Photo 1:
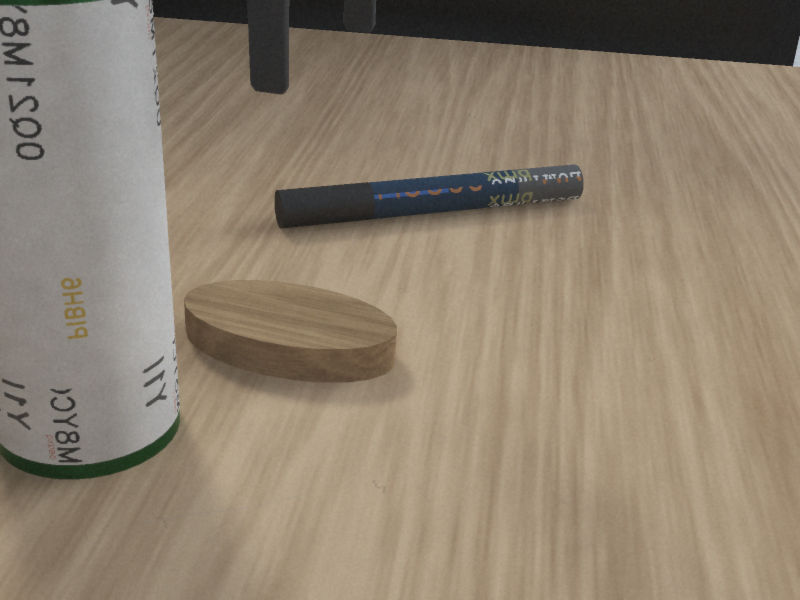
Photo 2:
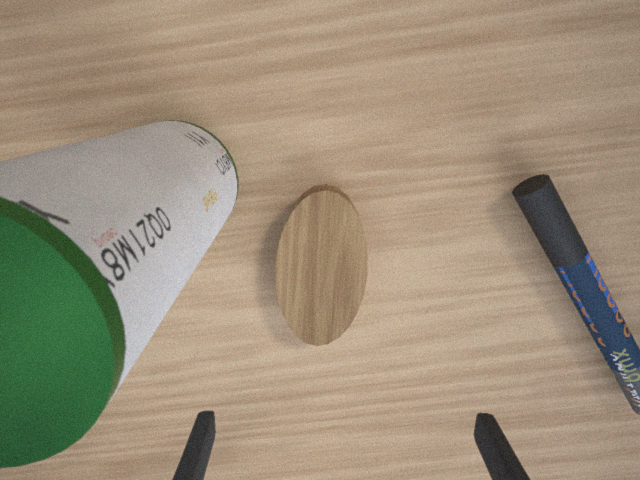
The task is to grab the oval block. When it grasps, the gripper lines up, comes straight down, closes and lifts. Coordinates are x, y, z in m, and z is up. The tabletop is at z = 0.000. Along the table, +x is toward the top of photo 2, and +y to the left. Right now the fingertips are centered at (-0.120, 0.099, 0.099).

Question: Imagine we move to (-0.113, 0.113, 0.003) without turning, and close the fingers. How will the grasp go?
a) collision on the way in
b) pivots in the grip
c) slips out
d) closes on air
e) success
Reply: e
